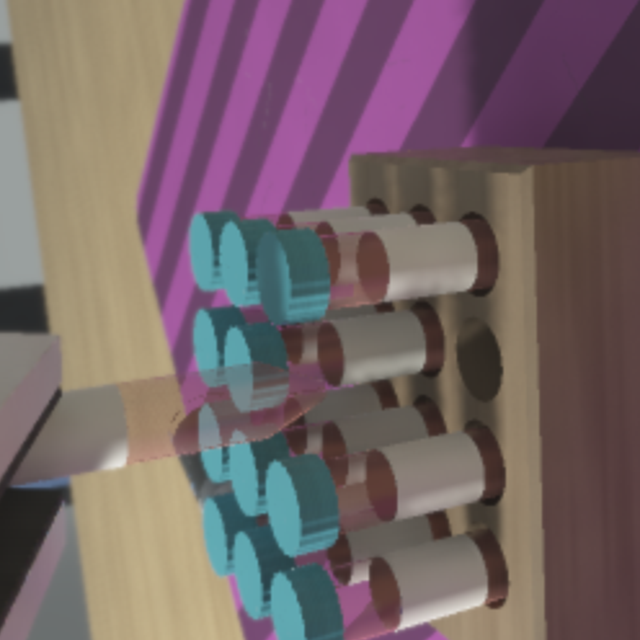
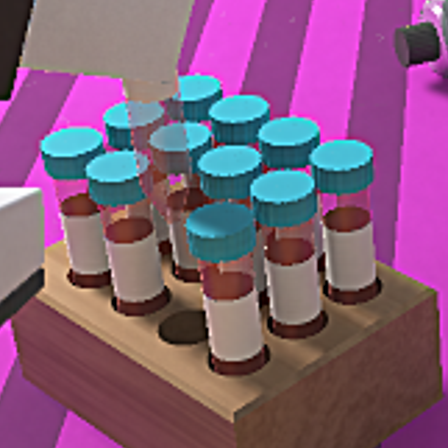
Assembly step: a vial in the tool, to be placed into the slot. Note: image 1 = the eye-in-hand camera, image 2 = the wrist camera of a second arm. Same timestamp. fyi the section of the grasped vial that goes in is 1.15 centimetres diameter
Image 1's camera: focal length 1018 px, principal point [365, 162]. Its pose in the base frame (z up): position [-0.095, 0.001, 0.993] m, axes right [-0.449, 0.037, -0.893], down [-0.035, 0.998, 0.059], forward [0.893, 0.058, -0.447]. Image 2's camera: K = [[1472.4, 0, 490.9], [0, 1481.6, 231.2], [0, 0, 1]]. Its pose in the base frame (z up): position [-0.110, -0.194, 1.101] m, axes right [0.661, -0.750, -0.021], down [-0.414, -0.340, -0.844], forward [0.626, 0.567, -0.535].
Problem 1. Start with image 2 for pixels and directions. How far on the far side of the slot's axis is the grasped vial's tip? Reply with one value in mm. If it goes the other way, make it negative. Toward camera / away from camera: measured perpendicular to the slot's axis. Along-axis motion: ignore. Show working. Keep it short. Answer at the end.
Image 2: tip at [172, 220], slot at [188, 327]
Image 1: tip at [323, 389], slot at [478, 359]
Let g be the gap along the axis, d the offset away from image 2's camera, and s the offset to the right in image 2
s ≈ 0.2 mm
In image 2 it looks 23.9 mm out along the axis: 0.82 g + 0.57 d = 23.9
In image 1 it looks 0.5 mm across the axis (down is positive): 0.64 d - 0.77 s = 0.5
Solving: g = 28.4 mm, d = 1.0 mm
Final answer: +1.0
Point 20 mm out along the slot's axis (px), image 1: [372, 377]
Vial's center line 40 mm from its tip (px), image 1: [61, 434]
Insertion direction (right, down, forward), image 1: [0.89, -0.06, 0.45]
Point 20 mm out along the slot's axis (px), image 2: [177, 254]
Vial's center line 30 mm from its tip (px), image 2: [153, 99]
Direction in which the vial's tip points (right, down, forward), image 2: [0.02, 0.84, 0.54]
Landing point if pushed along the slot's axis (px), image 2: [189, 324]
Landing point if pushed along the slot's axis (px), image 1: [476, 362]
